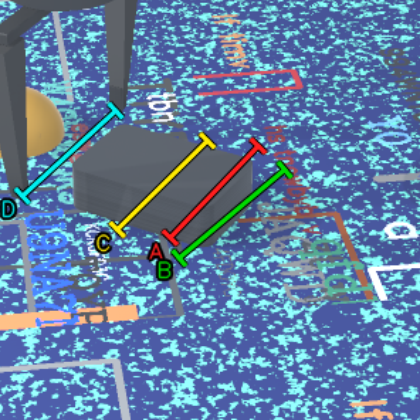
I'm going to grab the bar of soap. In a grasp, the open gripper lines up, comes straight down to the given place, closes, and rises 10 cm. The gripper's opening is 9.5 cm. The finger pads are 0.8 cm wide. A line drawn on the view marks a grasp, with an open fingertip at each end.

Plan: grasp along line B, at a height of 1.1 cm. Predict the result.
A finger catches its edge, and pushes it aside.
